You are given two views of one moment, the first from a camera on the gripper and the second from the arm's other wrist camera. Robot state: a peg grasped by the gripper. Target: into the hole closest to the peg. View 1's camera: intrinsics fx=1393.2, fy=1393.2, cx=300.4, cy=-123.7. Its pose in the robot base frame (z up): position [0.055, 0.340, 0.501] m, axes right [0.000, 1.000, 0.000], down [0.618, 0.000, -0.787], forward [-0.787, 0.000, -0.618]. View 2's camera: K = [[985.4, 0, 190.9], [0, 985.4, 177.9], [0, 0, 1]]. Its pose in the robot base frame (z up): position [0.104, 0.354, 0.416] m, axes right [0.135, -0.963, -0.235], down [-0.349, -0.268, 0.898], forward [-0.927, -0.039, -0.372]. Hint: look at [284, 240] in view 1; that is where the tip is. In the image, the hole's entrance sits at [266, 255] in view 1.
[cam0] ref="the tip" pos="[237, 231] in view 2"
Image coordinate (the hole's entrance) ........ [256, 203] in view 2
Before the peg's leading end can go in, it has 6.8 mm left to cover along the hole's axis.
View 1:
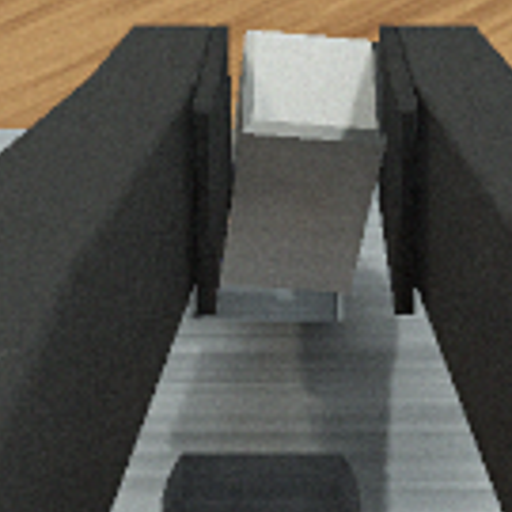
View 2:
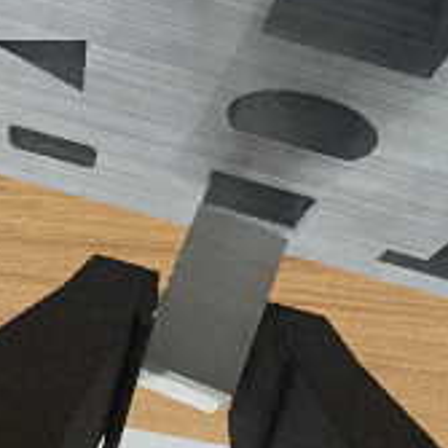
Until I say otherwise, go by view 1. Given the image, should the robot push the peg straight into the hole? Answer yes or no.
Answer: No. Tilt the peg's back end 7 degrees to the left, pivoting on its tip. Shift the peg 2 mm to the left and 3 mm further from the camera. Then push it straight in.
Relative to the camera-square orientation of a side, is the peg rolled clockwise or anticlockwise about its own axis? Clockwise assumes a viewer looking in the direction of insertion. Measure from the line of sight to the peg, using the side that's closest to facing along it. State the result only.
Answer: anticlockwise
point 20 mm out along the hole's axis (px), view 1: [264, 151]
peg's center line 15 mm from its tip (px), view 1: [299, 160]
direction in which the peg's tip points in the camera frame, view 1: [-0.12, 0.78, 0.61]
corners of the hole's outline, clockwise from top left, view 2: [215, 172], [317, 200], [293, 232], [200, 206]
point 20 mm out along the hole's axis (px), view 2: [230, 313]
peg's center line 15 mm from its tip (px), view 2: [206, 312]
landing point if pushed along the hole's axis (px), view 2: [246, 194]
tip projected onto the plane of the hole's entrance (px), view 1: [284, 274]
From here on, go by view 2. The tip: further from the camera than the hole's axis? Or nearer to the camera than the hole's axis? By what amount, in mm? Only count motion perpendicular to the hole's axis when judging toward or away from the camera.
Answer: nearer, 3 mm
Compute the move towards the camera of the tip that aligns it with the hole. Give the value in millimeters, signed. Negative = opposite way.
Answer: -3
